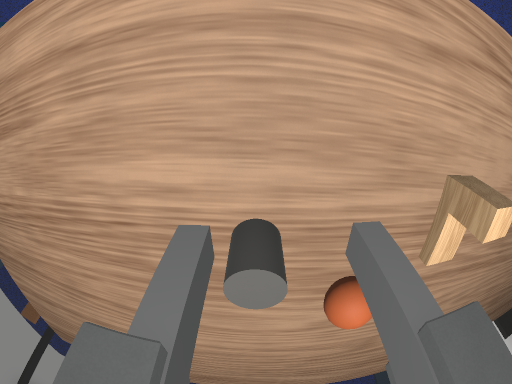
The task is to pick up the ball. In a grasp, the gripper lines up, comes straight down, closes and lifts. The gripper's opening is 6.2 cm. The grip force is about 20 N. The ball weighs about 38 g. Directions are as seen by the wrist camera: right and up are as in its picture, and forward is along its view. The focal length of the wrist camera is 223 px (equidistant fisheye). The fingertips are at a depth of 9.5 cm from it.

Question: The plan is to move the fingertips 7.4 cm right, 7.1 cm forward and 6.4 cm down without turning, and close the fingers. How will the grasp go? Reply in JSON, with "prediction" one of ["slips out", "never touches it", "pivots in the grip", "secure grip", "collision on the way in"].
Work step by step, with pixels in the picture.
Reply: Open fingertips: (321, 295) and (384, 286)
Their height above the table: 2.3 cm
Way in: clear.
The fingers overlap it by 2.6 cm from their tips.
Width at the pads: 4.8 cm
Once gripped, the pads press on it about 10° from head-on.
Weight: about 38 g
Center of mass: (350, 302), 1.4 cm horizontally from the middle of where it's gripped
The pads can hold that.
Answer: {"prediction": "secure grip"}

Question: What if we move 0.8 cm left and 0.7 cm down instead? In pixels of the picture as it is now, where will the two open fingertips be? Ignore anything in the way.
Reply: (194, 256) and (331, 254)

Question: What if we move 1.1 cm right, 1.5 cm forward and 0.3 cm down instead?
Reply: (238, 241) and (355, 237)

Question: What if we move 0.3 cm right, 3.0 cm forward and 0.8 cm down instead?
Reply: (227, 243) and (332, 240)
